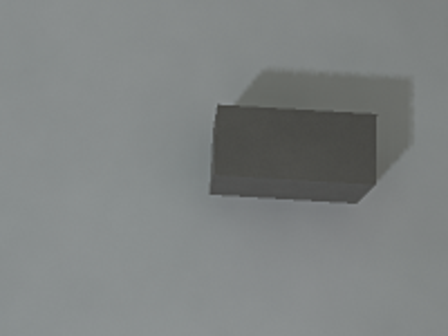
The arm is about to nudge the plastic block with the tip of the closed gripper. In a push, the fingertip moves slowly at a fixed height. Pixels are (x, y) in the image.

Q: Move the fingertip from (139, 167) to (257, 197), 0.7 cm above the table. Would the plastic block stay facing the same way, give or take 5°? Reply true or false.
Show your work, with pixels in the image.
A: In the image, it goes mostly right.
The center of mass is at (289, 156). Projected to the push's height, it's at (286, 161).
The push's line passes below the center of mass.
Pushing right, below the center of mass, turns it counterclockwise.
Answer: false
